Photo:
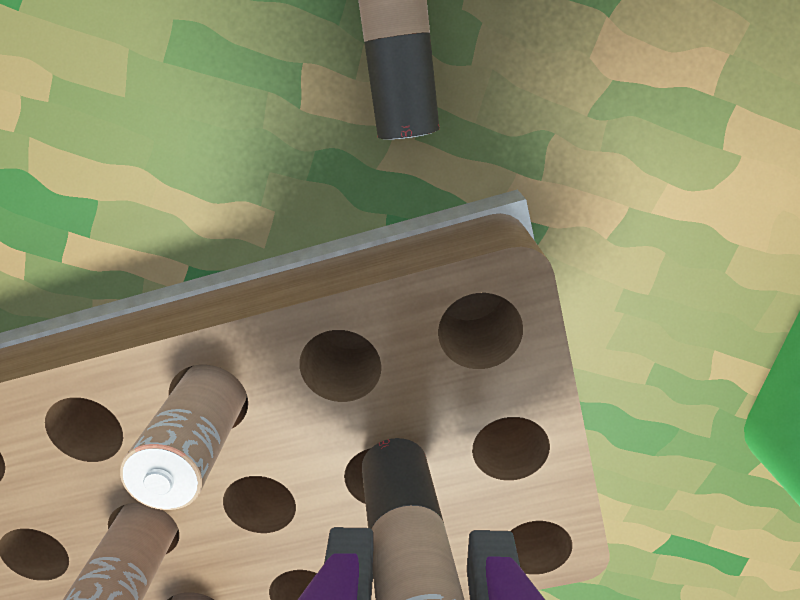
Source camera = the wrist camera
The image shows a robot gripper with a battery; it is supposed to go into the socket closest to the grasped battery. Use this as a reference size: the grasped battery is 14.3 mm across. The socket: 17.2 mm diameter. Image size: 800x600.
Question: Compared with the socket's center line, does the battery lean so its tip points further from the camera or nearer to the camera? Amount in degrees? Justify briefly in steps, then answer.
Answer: Tip at [394, 464]
30 mm back along its center line: [415, 578]
If it were straight, that would be at [389, 578]
The difference has a component of 0.2 px further from the camera
At about 4.33 px/mm, that's 0.2 / 4.33 = 0.0 mm
Its tail end leans asin(0.0 / 30) = 0° that way
Answer: 0 degrees
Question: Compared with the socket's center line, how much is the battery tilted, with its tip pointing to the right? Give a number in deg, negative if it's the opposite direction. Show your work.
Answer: Tip at [394, 464]
30 mm back along its center line: [415, 578]
If it were straight, that would be at [389, 578]
The difference has a component of 25.9 px to the right
At about 5.88 px/mm, that's 25.9 / 5.88 = 4.4 mm
Its tail end leans asin(4.4 / 30) = 8° that way, so its tip points to the left
Answer: -8
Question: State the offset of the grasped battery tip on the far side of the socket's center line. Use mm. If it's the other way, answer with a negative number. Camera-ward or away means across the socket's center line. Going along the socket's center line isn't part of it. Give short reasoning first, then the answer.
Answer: Tip at [394, 464], socket at [381, 478]
Gap along the axis ≈ 3.0 mm
Pushed straight in, it lands at [394, 455]
Its miss has a component of 23.3 px nearer to the camera
Scale that way ≈ 3.59 px/mm
Offset = 23.3 / 3.59 = 6.5 mm
Answer: -6.5
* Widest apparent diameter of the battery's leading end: 65 px
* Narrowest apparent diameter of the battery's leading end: 52 px
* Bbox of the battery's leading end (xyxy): [361, 437, 426, 490]
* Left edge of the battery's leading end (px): [361, 465]
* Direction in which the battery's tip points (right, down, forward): [-0.13, -0.39, 0.91]
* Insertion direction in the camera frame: [0.02, -0.38, 0.92]
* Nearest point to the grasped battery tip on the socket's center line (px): [381, 487]
